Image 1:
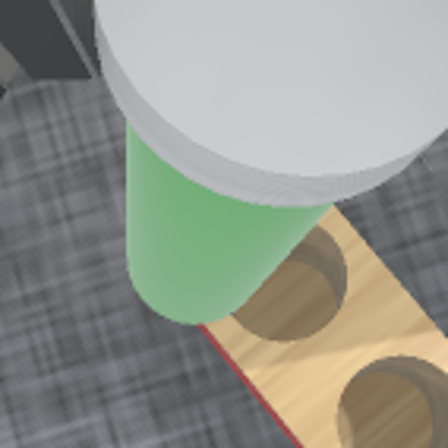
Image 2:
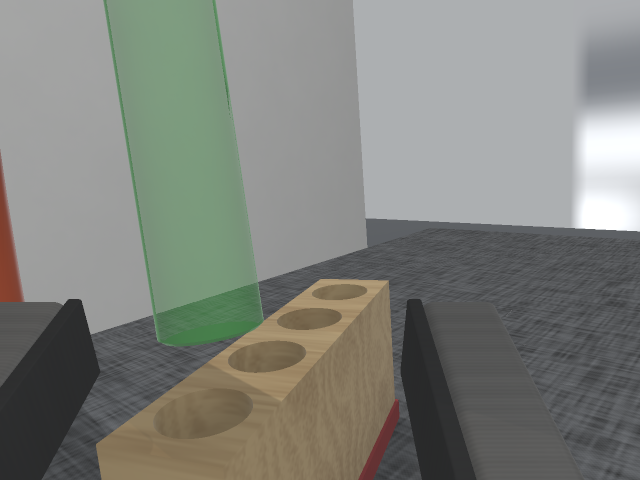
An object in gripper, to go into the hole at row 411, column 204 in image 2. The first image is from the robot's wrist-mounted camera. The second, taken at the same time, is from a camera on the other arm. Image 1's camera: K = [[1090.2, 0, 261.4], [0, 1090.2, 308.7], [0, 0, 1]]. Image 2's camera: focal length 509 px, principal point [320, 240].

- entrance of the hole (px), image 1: [283, 278]
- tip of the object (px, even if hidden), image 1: [194, 257]
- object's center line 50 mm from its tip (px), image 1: [214, 206]
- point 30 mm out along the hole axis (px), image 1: [281, 255]
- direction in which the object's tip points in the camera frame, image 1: [-0.12, 0.11, 0.99]
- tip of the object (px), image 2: [212, 332]
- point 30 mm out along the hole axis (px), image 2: [192, 315]
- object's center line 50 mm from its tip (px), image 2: [182, 139]
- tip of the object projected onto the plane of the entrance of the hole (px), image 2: [224, 437]
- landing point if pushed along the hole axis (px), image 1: [206, 279]
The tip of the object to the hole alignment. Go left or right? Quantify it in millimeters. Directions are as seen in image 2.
left, 4.7 mm
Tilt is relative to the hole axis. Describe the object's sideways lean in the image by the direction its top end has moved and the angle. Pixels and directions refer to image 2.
Left, 2°
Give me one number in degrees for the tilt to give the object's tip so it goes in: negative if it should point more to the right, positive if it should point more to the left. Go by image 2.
+2°
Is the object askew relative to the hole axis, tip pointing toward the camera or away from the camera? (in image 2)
toward
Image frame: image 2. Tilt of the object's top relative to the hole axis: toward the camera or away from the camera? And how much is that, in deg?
away, 9°
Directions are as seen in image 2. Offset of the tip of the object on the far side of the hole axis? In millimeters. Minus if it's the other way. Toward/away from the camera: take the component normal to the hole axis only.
-16.8
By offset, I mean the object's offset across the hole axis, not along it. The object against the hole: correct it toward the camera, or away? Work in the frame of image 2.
away
